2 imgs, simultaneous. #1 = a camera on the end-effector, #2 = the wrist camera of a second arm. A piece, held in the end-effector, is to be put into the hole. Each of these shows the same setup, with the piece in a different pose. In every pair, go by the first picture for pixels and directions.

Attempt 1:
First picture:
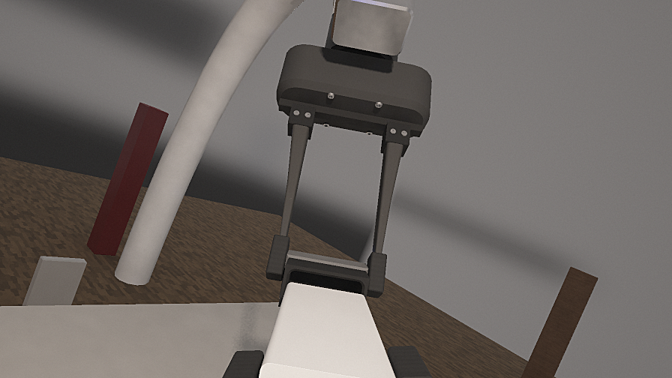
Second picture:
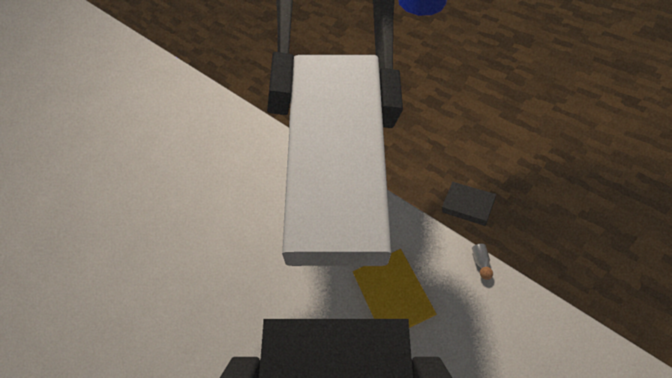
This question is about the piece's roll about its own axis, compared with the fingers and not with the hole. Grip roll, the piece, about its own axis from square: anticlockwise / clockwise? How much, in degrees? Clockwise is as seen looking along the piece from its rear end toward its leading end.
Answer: clockwise, 11 deg
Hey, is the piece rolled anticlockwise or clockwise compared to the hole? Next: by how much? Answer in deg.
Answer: 0 deg
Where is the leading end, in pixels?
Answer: (323, 304)
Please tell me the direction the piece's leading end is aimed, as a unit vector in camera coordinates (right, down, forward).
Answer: [-0.04, -0.02, 1.00]

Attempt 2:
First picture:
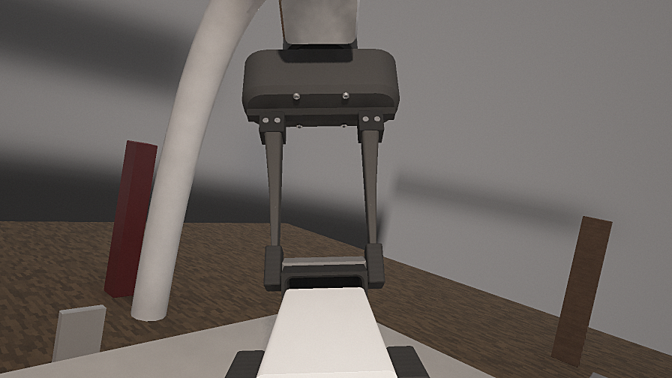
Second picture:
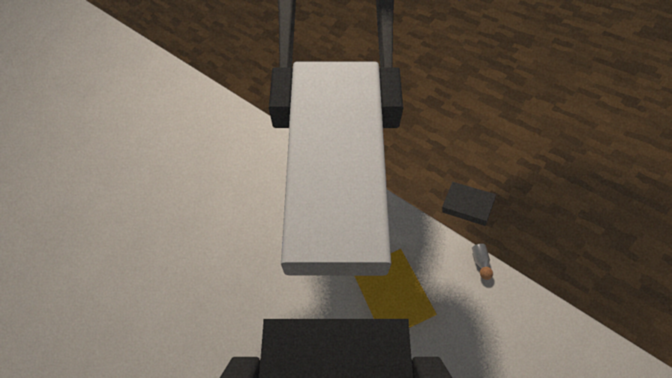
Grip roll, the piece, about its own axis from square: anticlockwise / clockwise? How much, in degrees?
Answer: 0 deg
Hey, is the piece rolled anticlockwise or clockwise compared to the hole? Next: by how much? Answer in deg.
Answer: 0 deg
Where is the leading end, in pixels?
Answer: (325, 304)
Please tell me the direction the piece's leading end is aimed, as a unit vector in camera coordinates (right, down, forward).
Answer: [-0.03, -0.02, 1.00]

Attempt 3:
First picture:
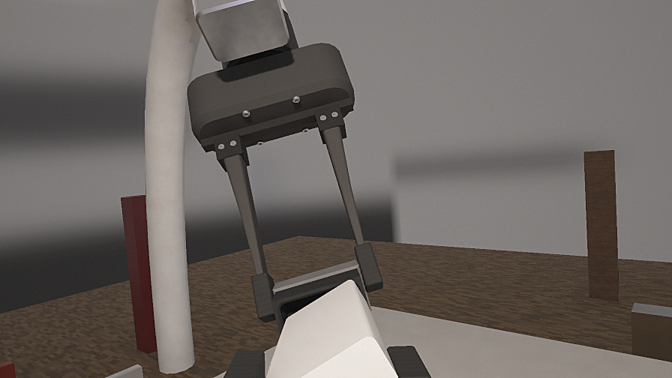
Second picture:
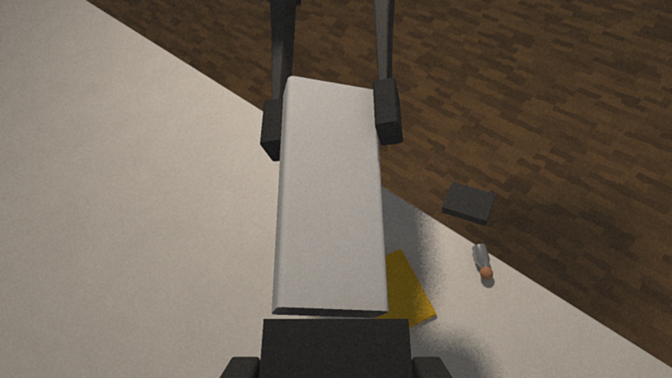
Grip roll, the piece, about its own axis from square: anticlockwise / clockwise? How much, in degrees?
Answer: anticlockwise, 30 deg
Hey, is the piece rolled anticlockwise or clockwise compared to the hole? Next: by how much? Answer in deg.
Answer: anticlockwise, 15 deg
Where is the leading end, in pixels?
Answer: (326, 312)
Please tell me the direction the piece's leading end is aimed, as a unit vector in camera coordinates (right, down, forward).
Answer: [-0.02, 0.04, 1.00]

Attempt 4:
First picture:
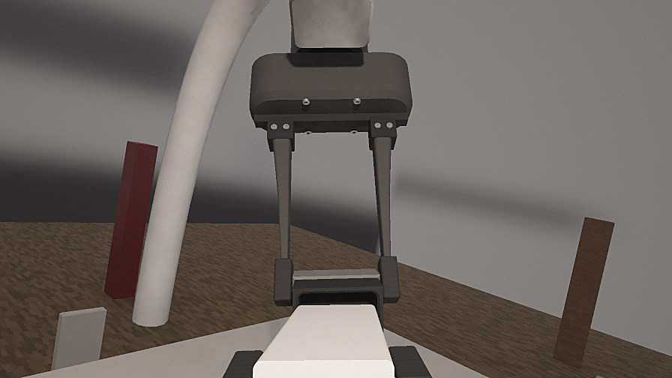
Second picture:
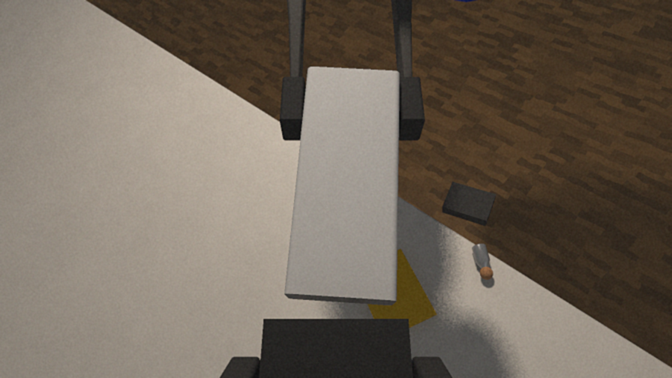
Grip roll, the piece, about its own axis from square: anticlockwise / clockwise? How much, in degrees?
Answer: 0 deg
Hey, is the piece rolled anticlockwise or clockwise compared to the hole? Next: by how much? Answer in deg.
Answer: 0 deg
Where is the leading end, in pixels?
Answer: (335, 321)
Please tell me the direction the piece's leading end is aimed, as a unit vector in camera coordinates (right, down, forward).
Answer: [0.04, 0.10, 0.99]

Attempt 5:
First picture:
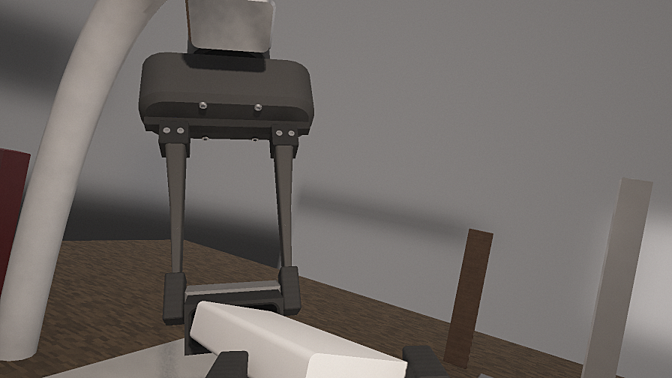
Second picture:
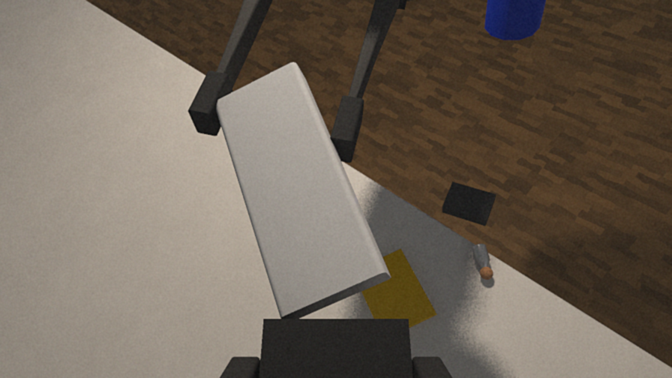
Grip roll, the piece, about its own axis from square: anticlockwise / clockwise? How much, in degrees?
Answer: clockwise, 16 deg
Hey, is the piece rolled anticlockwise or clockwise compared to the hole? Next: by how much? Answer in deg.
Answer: clockwise, 16 deg
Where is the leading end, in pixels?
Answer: (234, 324)
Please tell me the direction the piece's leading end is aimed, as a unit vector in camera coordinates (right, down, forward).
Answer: [-0.58, 0.06, 0.82]
